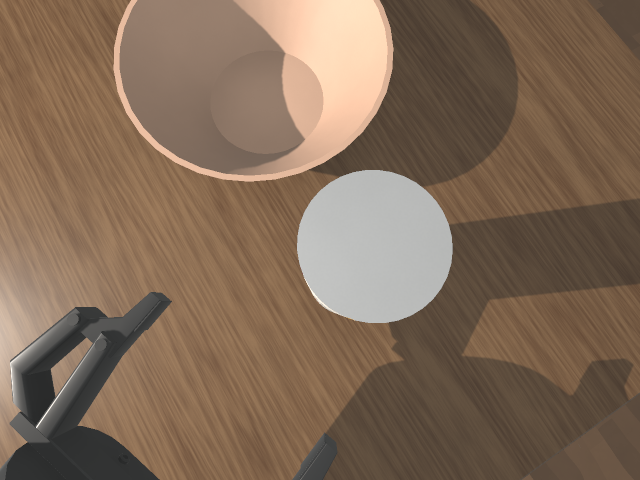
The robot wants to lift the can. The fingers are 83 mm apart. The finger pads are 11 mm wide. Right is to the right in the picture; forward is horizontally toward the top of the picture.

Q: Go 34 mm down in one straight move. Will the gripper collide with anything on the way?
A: No
